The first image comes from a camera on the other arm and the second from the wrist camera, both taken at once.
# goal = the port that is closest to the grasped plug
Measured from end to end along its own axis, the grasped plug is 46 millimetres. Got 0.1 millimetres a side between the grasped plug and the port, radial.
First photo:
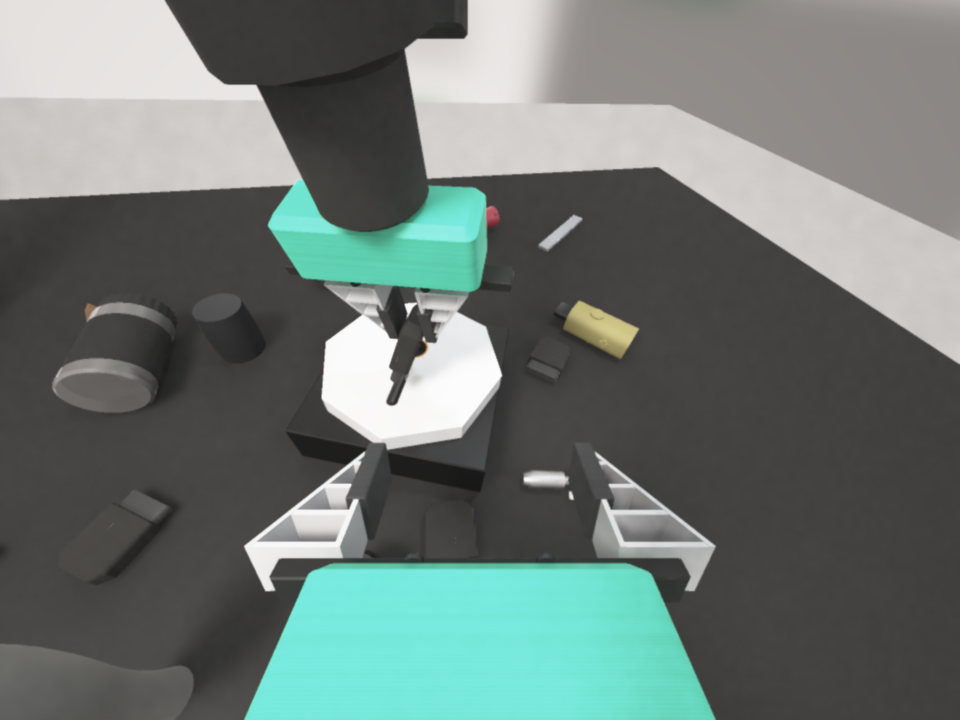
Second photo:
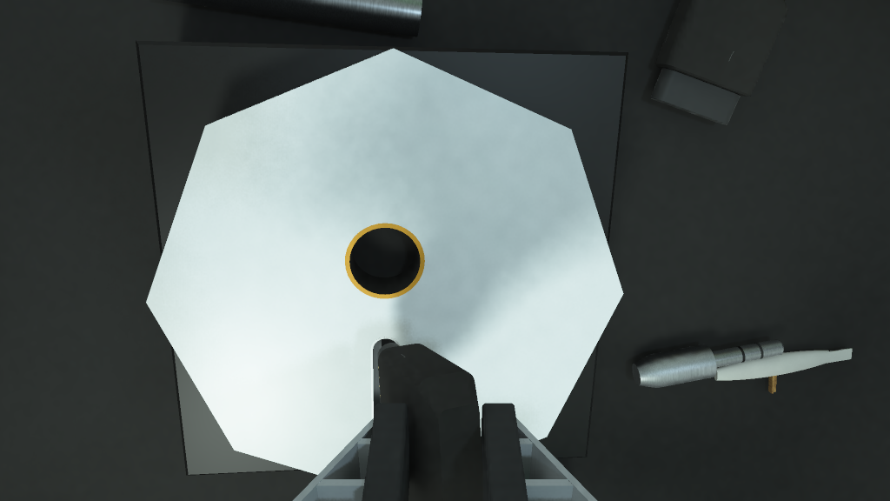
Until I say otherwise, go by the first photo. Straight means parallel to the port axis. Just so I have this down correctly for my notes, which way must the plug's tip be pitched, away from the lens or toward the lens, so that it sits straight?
Away

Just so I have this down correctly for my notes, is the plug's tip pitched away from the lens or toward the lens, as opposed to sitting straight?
Toward

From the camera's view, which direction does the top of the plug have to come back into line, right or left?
Left

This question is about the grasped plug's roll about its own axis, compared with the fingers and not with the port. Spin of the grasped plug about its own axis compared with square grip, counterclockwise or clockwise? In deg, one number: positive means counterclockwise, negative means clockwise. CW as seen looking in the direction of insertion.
3

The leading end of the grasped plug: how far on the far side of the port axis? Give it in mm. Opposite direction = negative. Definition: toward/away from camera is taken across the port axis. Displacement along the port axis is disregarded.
3.9

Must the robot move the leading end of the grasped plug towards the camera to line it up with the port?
Yes
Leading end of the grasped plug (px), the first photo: (400, 368)
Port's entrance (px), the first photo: (397, 387)
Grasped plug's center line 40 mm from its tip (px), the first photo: (417, 321)
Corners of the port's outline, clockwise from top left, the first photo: (399, 369), (409, 371), (395, 406), (384, 404)
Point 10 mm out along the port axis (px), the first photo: (396, 378)
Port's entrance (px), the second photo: (385, 385)
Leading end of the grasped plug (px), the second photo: (392, 397)
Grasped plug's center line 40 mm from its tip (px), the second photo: (451, 452)
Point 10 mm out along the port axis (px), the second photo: (386, 403)
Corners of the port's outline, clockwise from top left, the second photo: (372, 339), (398, 338), (398, 429), (373, 430)
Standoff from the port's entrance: 15.5 mm
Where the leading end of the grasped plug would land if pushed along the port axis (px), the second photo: (391, 369)
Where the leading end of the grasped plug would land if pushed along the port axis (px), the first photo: (402, 382)

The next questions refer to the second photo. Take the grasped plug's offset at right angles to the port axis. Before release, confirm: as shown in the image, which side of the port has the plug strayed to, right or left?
Right

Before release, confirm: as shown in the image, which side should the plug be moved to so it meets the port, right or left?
Left
